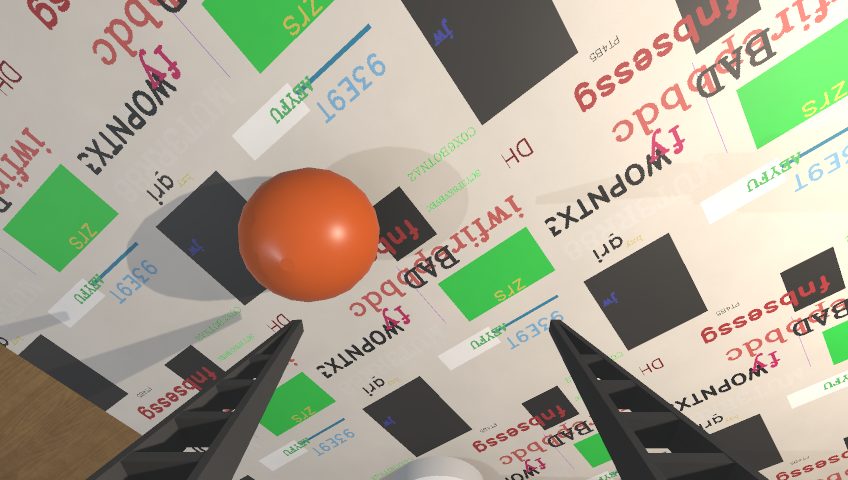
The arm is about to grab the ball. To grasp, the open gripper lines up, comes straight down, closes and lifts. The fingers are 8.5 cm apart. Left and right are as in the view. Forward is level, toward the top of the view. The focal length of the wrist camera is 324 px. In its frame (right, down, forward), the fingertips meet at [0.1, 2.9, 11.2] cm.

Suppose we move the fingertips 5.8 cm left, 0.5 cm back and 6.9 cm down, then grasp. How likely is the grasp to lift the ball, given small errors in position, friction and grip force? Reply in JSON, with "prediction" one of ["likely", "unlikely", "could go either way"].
{"prediction": "likely"}

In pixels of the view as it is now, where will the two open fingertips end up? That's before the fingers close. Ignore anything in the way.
[243, 254] and [398, 253]

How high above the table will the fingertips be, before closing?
3.7 cm
